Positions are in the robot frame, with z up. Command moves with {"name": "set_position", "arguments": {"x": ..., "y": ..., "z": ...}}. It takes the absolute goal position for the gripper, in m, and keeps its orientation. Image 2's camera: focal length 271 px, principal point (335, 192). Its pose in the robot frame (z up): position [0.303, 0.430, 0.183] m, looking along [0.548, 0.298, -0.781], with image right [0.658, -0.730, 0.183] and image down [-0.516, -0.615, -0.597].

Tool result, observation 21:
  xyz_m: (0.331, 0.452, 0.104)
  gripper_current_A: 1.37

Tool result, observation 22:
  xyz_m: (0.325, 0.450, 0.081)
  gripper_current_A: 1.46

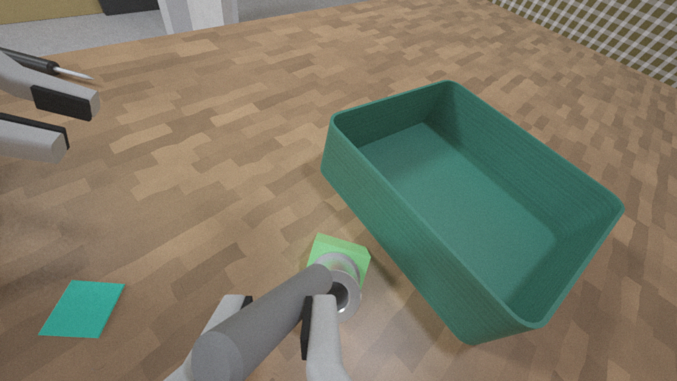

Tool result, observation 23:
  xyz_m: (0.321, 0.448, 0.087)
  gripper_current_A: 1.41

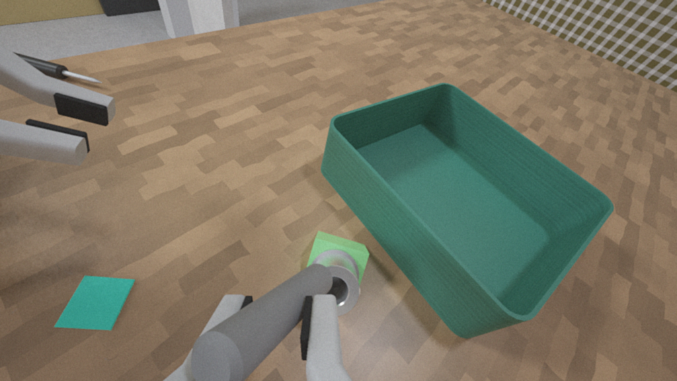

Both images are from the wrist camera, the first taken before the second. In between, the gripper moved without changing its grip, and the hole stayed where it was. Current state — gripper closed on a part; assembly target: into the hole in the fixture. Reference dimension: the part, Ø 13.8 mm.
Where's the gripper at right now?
(0.321, 0.448, 0.087)
